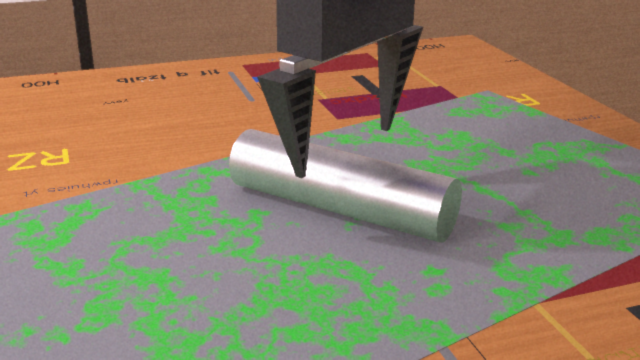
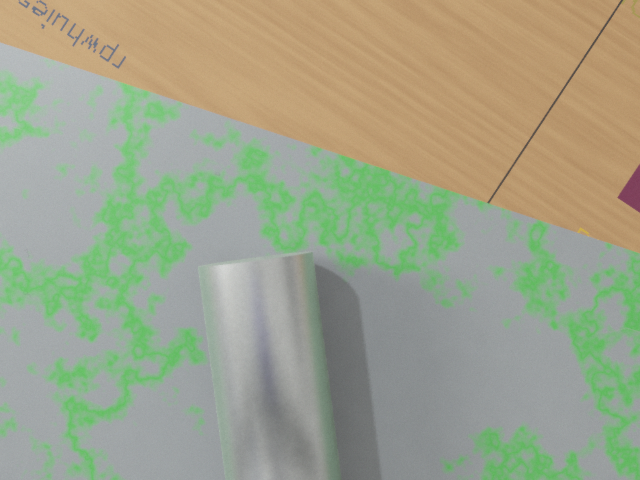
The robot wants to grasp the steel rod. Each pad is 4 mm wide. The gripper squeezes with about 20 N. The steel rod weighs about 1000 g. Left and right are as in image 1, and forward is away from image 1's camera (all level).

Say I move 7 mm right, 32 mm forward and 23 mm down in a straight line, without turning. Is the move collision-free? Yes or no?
No
